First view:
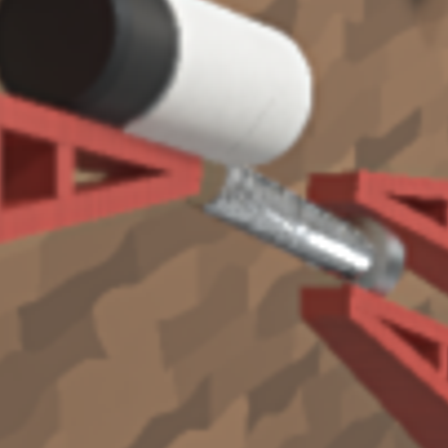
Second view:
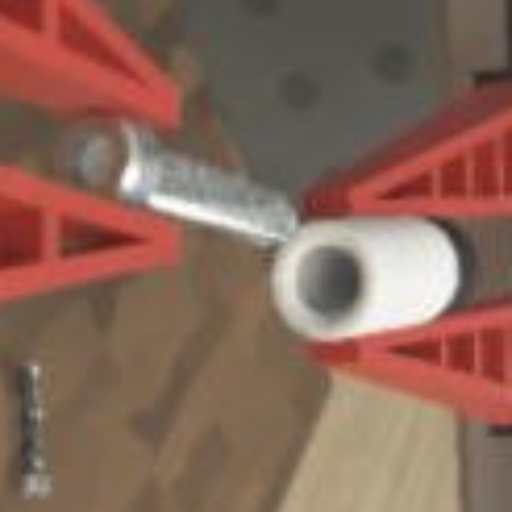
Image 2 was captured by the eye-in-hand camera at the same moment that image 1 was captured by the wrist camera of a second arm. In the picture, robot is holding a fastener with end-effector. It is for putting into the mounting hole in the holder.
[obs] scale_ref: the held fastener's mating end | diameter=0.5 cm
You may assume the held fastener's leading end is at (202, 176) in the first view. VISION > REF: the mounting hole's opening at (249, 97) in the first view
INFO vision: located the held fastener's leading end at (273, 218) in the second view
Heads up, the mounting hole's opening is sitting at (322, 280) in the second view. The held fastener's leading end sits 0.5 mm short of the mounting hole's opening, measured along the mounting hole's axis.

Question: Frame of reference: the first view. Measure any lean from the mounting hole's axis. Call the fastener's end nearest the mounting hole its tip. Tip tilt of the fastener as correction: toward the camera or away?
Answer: As correction, the tip should be tilted 4° toward the camera.
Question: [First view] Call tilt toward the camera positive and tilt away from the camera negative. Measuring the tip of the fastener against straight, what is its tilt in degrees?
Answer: -4°
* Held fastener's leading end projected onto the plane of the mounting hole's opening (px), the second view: (275, 218)
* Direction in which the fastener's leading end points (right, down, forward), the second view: [0.41, 0.00, 0.91]
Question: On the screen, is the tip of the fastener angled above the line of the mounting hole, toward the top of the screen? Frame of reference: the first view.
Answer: Yes
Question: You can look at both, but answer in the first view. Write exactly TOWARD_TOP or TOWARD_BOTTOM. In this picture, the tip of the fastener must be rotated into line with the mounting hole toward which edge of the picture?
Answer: TOWARD_BOTTOM
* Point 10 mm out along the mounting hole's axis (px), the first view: (303, 115)
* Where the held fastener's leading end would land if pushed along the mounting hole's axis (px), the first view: (199, 176)
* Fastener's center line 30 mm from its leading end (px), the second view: (106, 164)
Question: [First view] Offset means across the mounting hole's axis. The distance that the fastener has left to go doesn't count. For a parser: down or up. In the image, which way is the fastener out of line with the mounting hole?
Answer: down
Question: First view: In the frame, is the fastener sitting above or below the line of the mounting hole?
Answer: Below
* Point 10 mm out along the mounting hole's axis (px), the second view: (274, 286)
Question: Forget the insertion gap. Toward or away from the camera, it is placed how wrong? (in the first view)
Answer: Too far away from the camera
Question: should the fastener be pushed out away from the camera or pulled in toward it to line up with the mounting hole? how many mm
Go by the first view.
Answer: pulled in toward the camera, 2.4 mm
